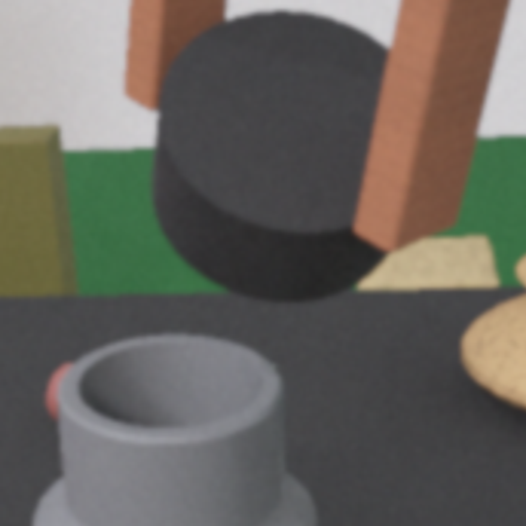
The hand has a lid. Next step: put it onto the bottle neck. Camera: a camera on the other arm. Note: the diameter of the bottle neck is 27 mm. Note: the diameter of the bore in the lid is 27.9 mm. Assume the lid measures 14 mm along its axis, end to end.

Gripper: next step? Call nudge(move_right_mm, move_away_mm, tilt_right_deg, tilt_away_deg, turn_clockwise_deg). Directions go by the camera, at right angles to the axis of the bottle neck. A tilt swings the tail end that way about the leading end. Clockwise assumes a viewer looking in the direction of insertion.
nudge(-13.2, -12.1, -6, 34, 0)
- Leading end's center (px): (278, 195)
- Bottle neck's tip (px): (170, 382)
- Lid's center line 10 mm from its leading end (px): (290, 141)
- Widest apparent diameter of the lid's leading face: 254 px
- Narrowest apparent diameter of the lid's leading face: 207 px
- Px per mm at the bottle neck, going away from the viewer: 3.9
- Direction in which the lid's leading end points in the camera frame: [-0.09, 0.40, 0.91]
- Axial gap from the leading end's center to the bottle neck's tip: 18.7 mm
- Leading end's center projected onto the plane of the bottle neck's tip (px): (276, 336)
